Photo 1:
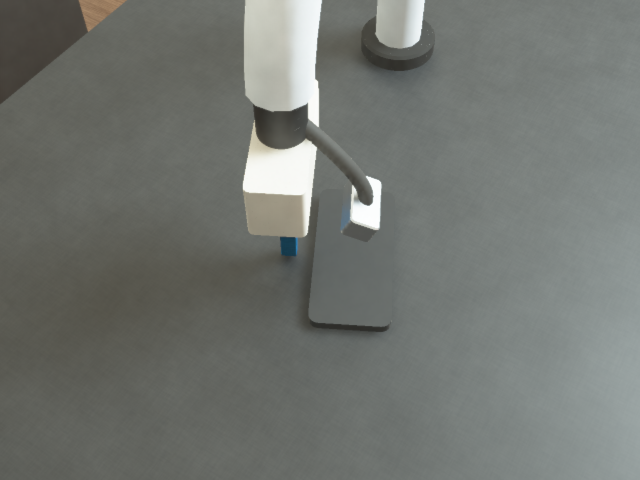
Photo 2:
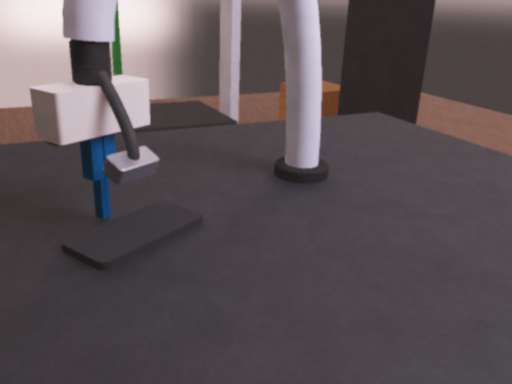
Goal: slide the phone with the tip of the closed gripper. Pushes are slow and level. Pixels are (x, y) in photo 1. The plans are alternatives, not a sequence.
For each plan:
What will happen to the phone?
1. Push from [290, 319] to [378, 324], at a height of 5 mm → It slides, and turns counterclockwise by about 35° (seen from above).
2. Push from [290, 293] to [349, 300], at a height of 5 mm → It slides, and turns counterclockwise by about 25° (seen from above).
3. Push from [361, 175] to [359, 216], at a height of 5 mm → It slides along with almost no turn.
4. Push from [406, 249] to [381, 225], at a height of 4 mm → It slides, and turns counterclockwise by about 15° (seen from above).
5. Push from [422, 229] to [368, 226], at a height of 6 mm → It slides, and turns counterclockwise by about 15° (seen from above).
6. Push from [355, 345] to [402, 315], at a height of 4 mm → It slides, and turns counterclockwise by about 15° (seen from above).
